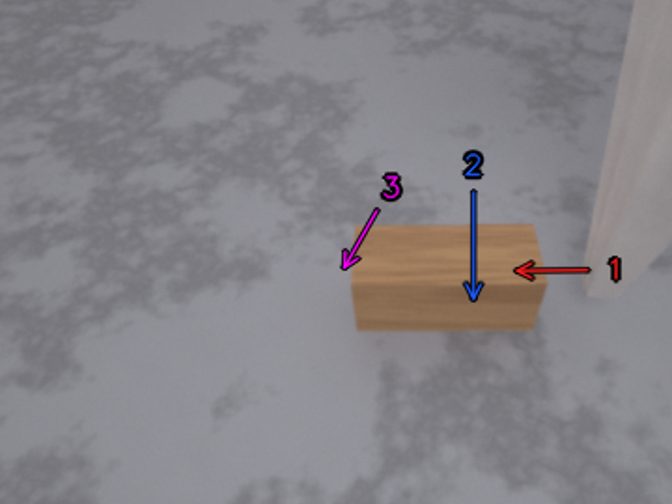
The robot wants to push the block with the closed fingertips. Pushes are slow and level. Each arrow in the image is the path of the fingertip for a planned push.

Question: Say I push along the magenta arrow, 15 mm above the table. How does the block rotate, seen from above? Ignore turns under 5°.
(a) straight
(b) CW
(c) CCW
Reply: c
